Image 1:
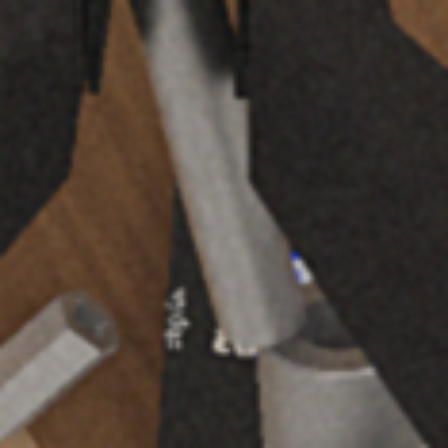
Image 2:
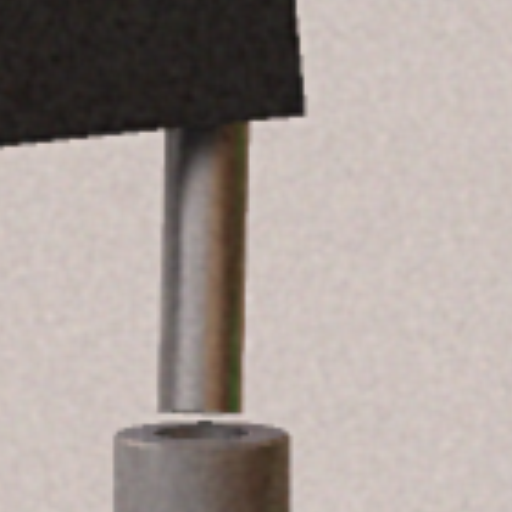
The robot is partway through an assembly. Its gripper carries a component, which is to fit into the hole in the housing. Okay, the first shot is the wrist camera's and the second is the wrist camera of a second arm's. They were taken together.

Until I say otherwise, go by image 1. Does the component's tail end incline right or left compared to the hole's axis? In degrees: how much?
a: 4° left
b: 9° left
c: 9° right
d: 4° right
b
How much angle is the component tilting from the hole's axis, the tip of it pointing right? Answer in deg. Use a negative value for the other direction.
+9
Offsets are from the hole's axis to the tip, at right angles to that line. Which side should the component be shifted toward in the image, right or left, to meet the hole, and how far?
Right, 7.0 mm
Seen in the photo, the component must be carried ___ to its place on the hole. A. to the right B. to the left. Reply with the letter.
A
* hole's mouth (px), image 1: (341, 322)
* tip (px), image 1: (263, 321)
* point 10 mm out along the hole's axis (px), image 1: (338, 231)
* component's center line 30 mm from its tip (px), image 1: (185, 30)
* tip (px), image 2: (199, 413)
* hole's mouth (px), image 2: (201, 432)
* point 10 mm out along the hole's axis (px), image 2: (201, 317)
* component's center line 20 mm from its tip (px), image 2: (205, 194)
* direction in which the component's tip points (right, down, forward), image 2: [-0.02, 1.00, -0.04]
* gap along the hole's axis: 0.08 cm
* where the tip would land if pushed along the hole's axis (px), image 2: (199, 421)
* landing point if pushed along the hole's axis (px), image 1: (264, 328)
